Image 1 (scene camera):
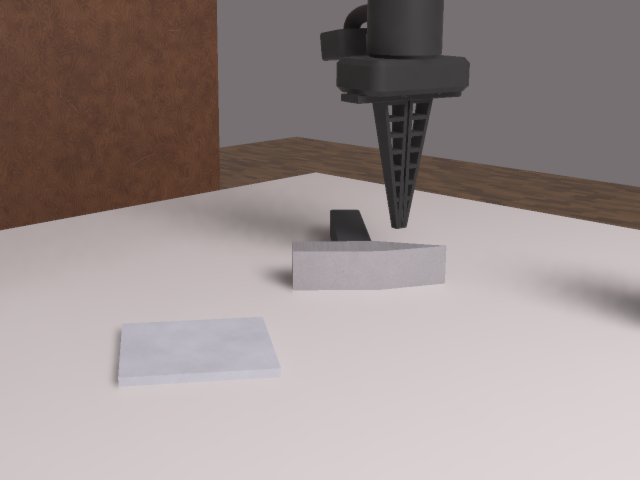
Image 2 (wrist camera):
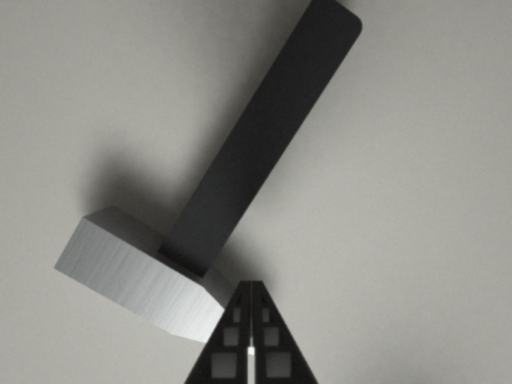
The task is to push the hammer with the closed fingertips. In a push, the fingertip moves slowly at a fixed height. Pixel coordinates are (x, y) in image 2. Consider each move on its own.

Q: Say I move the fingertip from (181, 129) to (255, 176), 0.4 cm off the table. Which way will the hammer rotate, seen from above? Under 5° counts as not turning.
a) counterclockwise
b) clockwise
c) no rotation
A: b

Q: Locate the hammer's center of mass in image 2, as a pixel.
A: (169, 268)

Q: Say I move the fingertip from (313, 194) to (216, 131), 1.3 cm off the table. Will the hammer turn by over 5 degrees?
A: Yes

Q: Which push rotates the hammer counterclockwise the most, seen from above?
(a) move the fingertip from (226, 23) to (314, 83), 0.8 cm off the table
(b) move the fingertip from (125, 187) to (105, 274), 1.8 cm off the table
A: (b)

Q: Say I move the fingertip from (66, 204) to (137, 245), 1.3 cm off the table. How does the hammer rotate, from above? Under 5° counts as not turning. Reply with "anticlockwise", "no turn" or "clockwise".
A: no turn
